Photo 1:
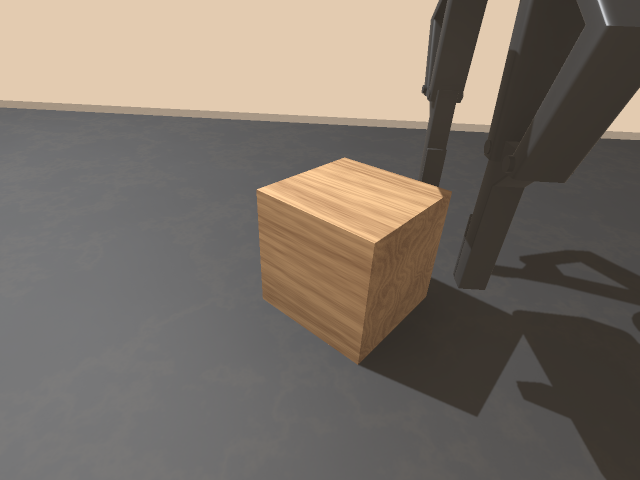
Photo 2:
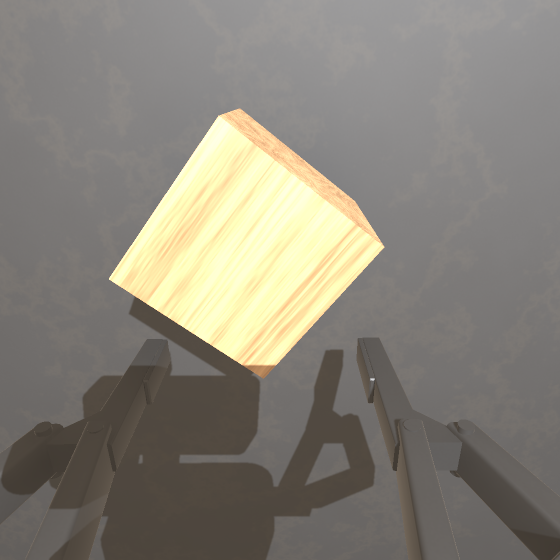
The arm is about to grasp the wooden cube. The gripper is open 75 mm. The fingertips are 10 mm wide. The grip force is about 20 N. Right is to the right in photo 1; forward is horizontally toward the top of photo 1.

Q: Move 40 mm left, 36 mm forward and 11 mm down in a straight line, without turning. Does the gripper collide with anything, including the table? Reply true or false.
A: true
